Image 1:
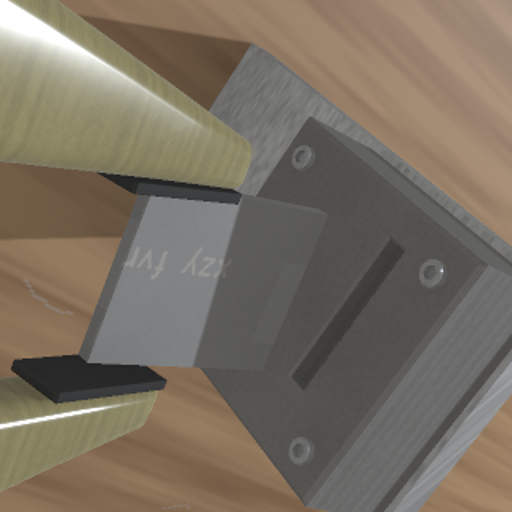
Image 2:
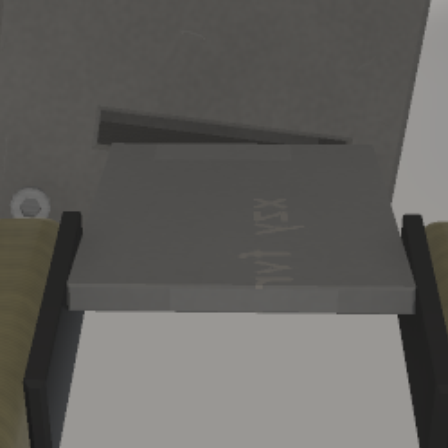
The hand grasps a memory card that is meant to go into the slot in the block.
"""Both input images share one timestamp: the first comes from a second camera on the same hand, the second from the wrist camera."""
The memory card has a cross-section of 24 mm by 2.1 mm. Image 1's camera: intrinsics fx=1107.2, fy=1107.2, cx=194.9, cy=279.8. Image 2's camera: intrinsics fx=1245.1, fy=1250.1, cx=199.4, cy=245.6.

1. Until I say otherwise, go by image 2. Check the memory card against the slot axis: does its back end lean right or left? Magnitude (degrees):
8.0° left
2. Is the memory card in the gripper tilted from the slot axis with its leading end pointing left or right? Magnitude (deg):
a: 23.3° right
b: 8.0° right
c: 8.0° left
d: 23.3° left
b
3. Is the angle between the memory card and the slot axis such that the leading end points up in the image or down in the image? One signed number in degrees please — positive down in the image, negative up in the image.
-5.7
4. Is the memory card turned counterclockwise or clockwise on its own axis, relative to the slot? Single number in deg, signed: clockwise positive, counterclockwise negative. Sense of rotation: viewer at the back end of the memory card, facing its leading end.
-8.8
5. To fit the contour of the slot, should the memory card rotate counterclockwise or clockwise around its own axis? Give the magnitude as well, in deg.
8.8° clockwise
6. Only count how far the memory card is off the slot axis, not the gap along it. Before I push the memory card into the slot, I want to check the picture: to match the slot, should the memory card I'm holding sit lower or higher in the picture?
lower
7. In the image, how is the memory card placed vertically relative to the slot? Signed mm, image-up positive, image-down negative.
+1.3 mm
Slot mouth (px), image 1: (344, 315)
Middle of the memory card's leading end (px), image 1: (290, 291)
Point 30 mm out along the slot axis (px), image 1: (196, 260)
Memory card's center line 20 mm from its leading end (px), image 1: (187, 278)
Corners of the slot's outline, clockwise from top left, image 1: (388, 238), (402, 250), (301, 390), (289, 376)
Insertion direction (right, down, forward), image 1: [0.71, 0.25, 0.66]
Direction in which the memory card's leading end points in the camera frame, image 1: [0.71, 0.08, 0.70]
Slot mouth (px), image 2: (223, 143)
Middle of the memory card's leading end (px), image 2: (241, 154)
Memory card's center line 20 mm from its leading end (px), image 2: (241, 235)
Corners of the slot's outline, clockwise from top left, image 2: (101, 110), (347, 142), (341, 174), (97, 144)
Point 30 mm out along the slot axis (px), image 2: (271, 223)
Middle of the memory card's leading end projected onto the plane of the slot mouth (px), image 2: (227, 130)
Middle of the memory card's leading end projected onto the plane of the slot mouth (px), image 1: (339, 309)
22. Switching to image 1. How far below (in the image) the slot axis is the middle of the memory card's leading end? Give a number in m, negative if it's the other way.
-0.0006
